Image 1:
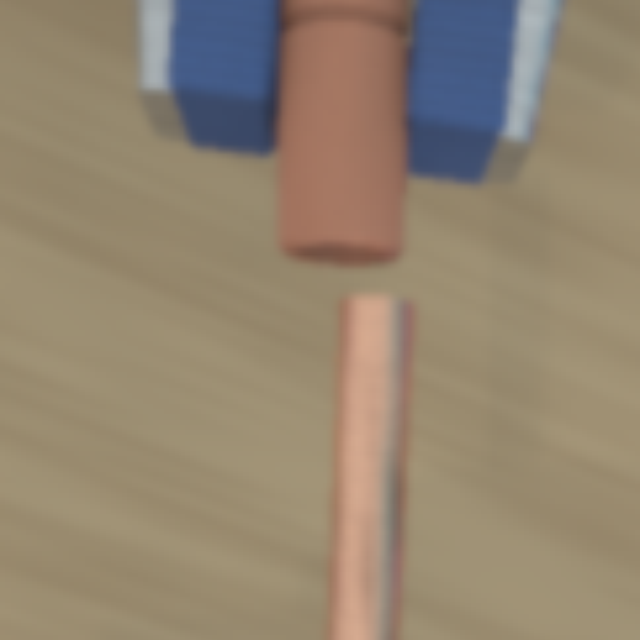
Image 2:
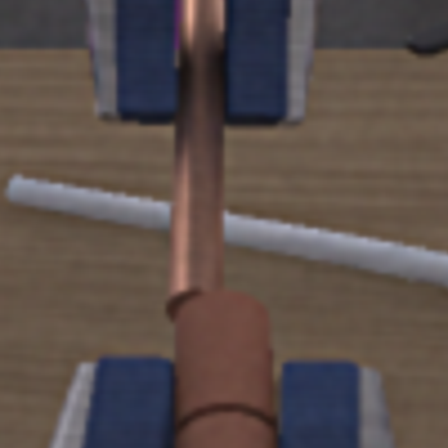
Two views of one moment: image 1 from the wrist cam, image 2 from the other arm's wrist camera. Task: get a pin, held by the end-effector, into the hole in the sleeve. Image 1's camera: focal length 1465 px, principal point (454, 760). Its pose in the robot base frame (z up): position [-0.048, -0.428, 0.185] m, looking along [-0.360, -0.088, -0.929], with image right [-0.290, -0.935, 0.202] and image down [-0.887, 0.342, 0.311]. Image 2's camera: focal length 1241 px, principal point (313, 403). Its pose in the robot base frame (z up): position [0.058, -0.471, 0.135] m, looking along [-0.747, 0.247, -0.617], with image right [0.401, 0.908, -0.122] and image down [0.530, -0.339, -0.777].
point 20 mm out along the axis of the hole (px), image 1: (337, 501)
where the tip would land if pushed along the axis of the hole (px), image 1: (378, 260)
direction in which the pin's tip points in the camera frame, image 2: [0.05, 0.73, -0.68]
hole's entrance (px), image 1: (341, 254)

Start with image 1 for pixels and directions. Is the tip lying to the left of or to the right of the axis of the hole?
right

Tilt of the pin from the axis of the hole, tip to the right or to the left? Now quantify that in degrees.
right, 1°
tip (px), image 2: (194, 310)
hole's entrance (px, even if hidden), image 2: (222, 321)

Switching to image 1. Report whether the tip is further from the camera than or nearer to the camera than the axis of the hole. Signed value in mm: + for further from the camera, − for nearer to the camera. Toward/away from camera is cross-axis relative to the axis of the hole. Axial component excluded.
+1.5

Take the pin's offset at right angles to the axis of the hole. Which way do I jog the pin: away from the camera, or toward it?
toward
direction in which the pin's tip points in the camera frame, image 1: [0.05, -0.99, -0.15]
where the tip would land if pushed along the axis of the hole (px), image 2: (195, 332)
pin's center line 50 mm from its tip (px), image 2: (201, 63)

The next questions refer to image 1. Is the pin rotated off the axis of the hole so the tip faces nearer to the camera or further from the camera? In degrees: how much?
nearer, 1°

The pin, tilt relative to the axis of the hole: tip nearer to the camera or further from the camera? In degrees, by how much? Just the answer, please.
nearer, 1°
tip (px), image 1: (377, 302)
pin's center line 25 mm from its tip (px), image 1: (364, 602)

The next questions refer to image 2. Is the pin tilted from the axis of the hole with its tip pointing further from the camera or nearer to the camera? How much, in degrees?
nearer, 1°
